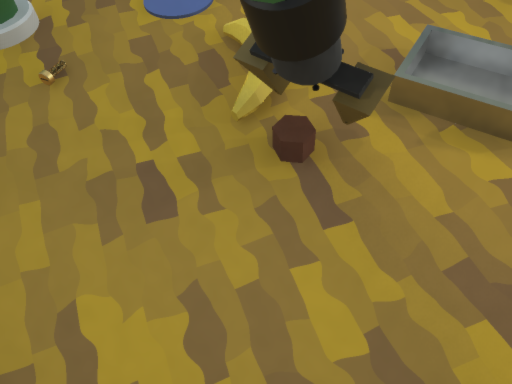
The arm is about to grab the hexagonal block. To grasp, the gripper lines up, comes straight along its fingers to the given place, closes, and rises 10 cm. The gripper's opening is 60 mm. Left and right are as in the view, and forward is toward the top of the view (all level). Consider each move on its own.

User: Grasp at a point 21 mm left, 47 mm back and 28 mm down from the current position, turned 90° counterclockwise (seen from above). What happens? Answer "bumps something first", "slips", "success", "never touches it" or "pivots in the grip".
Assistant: bumps something first

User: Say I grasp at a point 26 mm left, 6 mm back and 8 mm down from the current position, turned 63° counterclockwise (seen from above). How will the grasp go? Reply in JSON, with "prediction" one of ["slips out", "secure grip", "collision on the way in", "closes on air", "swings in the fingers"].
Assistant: {"prediction": "closes on air"}

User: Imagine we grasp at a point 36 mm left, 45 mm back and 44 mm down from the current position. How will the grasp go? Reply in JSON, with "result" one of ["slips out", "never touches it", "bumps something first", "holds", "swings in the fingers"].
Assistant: {"result": "bumps something first"}

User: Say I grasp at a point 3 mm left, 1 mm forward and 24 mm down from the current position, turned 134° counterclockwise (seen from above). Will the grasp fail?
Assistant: Yes.

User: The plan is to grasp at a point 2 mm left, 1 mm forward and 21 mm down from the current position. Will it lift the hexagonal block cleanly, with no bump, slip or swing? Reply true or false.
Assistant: false
